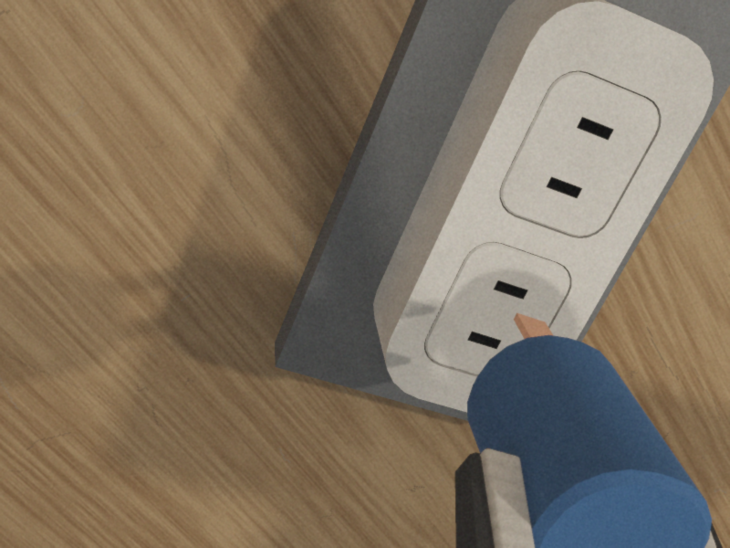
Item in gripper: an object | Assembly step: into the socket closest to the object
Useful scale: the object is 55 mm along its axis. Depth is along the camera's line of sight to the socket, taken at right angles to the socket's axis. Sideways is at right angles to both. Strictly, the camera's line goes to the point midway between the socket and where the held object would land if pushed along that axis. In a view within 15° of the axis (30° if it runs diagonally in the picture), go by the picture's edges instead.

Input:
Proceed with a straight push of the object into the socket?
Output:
Yes. It's lined up and straight, so push it straight in.
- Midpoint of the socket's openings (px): [497, 315]
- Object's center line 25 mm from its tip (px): [554, 423]
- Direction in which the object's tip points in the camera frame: [-0.12, -0.44, 0.89]
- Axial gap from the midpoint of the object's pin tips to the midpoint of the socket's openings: 12.4 mm
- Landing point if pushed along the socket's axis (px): [498, 315]
